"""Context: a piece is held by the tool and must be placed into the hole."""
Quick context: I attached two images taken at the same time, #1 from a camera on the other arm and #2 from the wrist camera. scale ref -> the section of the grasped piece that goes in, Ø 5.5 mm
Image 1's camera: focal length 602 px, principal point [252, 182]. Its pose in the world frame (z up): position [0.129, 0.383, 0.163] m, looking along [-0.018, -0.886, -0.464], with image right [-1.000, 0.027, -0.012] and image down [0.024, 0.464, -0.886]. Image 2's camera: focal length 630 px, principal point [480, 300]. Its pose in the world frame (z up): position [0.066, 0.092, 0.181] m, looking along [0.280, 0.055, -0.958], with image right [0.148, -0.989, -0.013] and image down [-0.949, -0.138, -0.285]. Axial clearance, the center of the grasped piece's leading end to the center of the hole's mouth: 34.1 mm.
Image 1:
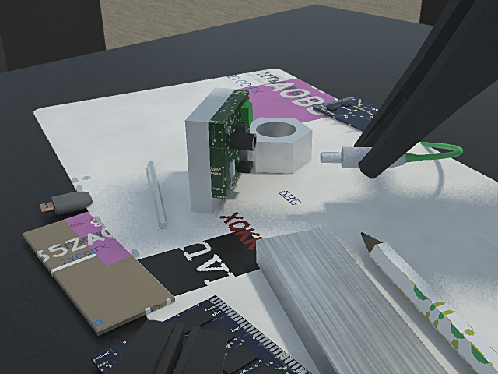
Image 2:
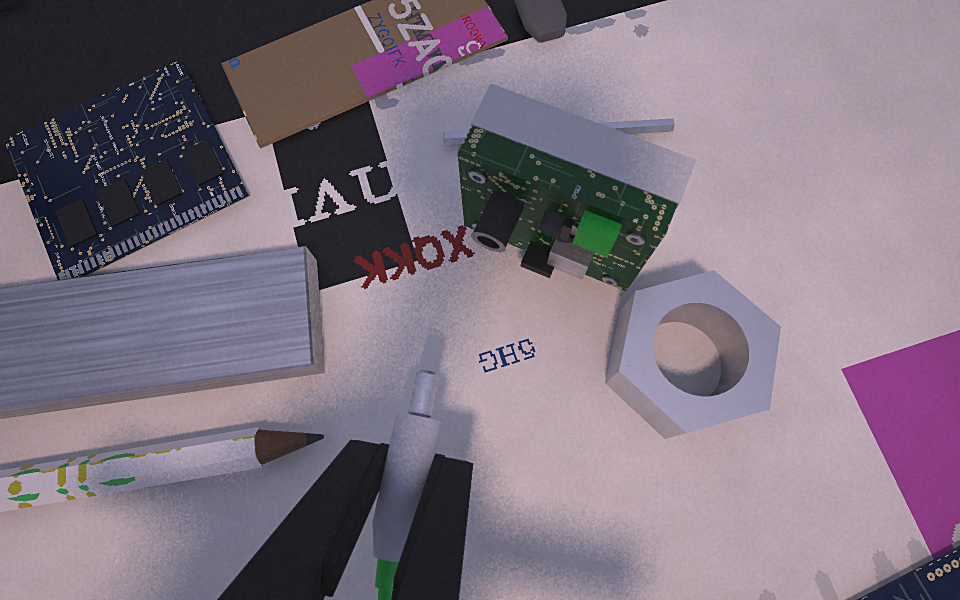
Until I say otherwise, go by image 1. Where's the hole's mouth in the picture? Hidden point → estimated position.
[254, 142]
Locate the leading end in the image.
[320, 157]
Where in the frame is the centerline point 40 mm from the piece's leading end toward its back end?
[400, 157]
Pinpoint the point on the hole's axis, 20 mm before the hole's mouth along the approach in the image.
[293, 145]
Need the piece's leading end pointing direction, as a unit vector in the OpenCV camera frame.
[-1.00, 0.00, 0.01]
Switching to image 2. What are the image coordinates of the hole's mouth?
[488, 242]
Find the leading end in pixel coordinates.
[428, 371]
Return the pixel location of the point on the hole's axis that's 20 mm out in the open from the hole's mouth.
[454, 314]
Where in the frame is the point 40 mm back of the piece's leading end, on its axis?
[391, 548]
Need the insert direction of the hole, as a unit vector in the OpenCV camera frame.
[0.40, -0.88, 0.26]
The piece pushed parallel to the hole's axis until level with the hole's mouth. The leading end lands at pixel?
[486, 248]
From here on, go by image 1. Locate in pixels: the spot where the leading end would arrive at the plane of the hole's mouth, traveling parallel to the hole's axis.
[254, 151]
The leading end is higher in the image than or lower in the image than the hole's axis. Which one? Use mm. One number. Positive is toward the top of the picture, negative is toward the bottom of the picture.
-5
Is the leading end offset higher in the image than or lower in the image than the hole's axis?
Lower
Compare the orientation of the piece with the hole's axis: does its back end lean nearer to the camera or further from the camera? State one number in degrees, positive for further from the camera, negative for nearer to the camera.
12.3
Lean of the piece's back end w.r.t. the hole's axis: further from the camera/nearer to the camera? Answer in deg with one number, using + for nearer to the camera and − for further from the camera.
-12.3
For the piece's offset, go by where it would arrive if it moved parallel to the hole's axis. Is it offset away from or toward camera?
Away
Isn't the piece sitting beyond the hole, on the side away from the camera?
Yes
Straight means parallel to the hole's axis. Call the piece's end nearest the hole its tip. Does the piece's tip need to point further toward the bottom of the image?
No
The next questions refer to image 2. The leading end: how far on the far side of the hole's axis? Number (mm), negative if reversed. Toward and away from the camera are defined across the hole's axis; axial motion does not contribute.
5
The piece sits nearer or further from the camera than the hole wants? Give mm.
Further, 5 mm.
